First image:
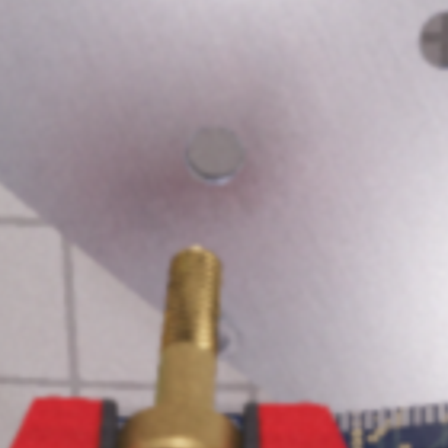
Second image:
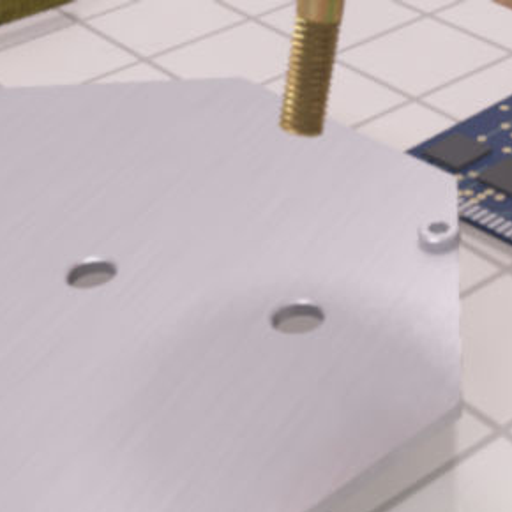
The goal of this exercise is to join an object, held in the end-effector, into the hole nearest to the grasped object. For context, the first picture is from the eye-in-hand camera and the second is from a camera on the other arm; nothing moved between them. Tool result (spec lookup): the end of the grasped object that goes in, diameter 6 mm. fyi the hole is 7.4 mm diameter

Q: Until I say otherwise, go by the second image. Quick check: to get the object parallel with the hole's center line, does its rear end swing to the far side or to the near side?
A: Near side
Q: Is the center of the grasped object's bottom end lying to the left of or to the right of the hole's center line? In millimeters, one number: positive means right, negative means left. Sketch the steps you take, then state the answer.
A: Tip at x=300, y=129, hole at x=297, y=316
Gap along the axis ≈ 28.4 mm
Pushed straight in, it lands at x=326, y=308
Its miss has a component of 29.3 px right
Scale that way ≈ 7.07 px/mm
Offset = 29.3 / 7.07 = 4.1 mm
Answer: 4.1
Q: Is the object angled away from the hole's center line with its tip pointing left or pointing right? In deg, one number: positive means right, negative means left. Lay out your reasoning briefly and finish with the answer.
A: Tip at x=300, y=129
10 mm back along its center line: x=313, y=52
If it were straight, that would be at x=290, y=56
The difference has a component of 23.1 px right
At about 8.12 px/mm, that's 23.1 / 8.12 = 2.8 mm
Its rear end leans asin(2.8 / 10) = 16° that way, so its tip points left
Answer: -16
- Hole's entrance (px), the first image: x=214, y=155
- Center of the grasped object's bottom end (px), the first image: x=196, y=265
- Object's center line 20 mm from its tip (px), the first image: x=184, y=403
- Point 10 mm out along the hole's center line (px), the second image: x=288, y=257
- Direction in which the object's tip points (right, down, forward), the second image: [-0.22, 0.85, 0.48]
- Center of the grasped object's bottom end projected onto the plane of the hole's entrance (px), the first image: x=204, y=183
